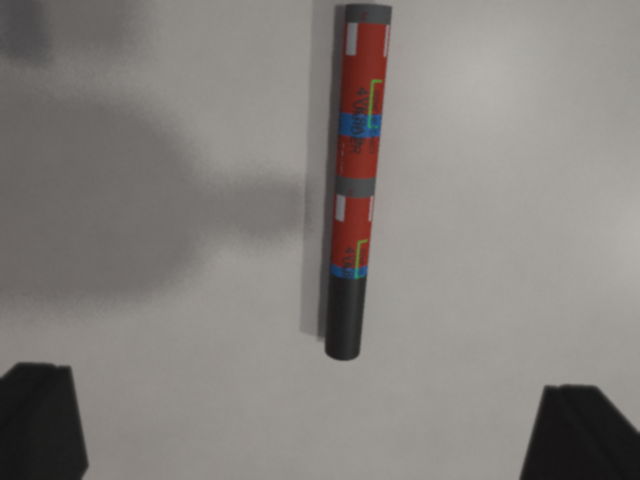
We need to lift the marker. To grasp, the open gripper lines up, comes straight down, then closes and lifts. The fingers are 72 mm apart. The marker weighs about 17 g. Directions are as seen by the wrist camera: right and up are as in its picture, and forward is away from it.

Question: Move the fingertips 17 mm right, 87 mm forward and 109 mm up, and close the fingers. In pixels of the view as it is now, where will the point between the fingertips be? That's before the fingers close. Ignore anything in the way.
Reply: (363, 11)

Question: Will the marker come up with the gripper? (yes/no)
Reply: yes
